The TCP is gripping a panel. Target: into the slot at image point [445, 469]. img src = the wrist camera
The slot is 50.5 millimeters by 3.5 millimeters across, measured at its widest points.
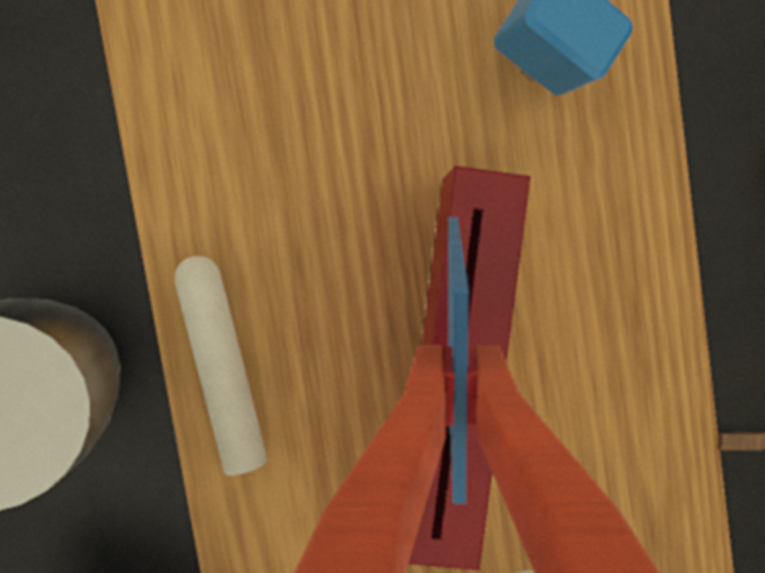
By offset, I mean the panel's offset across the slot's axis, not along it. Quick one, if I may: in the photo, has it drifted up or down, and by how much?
Up, 63.4 mm
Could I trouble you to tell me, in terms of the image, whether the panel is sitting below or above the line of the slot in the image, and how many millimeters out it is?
Above, 63.4 mm
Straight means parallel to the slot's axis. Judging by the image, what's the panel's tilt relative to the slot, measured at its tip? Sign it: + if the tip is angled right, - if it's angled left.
4°
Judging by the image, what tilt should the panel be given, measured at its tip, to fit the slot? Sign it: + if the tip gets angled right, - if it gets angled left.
-4°
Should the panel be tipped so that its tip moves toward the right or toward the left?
Its tip should move toward the left.
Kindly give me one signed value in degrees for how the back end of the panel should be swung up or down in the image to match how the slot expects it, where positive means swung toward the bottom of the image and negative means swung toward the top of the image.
-13°
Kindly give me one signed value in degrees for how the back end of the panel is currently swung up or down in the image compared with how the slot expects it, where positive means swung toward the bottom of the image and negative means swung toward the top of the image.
+13°
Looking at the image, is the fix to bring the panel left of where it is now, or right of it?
The fix is to bring it left.
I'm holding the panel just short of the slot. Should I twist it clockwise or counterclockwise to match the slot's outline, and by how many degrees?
Clockwise, 8 degrees.
